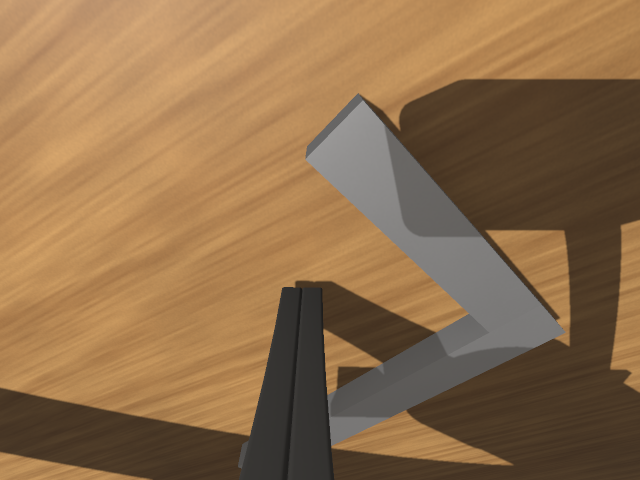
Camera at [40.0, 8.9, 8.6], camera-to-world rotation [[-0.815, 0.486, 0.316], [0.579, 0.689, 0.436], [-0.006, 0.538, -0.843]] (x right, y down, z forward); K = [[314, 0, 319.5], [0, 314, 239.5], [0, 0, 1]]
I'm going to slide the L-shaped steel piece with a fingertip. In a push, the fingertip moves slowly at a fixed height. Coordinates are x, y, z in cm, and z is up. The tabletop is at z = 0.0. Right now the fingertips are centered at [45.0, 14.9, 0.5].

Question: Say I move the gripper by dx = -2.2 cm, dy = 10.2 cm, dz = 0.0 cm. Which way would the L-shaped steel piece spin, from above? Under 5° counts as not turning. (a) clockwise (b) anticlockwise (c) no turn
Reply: c

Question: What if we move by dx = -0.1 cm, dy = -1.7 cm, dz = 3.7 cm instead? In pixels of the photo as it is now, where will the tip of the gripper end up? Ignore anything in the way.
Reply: [253, 368]

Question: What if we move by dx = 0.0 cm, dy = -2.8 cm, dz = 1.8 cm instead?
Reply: [234, 287]

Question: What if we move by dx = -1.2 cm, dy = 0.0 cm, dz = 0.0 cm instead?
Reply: [331, 287]

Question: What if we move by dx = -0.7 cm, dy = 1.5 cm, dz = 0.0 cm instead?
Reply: [342, 319]
